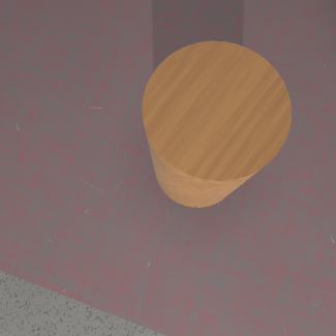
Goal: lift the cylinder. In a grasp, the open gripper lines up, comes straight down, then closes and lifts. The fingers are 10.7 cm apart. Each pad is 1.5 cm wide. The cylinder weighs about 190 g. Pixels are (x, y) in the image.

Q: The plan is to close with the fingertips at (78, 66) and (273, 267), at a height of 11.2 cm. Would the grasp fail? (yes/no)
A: yes
